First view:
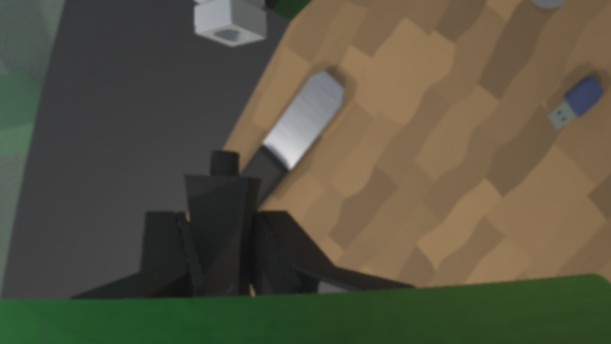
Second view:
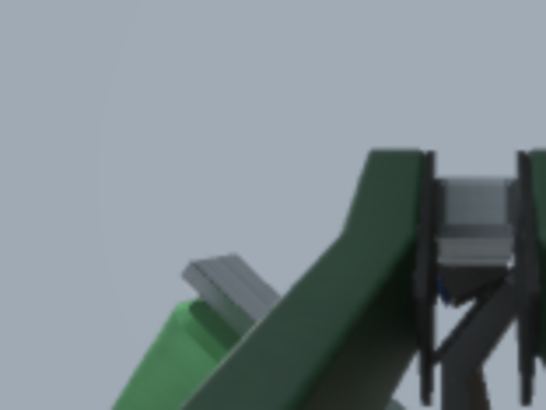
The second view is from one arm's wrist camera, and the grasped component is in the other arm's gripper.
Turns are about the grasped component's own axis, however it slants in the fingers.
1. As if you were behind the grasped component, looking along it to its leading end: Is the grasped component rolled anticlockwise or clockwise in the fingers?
anticlockwise

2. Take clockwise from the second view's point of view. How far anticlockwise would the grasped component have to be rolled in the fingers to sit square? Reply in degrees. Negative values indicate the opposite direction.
25

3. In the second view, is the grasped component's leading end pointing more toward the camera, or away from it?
toward

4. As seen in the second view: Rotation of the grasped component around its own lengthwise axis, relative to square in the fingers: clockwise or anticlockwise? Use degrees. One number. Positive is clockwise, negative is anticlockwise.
25

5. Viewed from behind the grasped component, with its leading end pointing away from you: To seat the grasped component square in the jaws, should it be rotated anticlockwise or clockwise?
clockwise
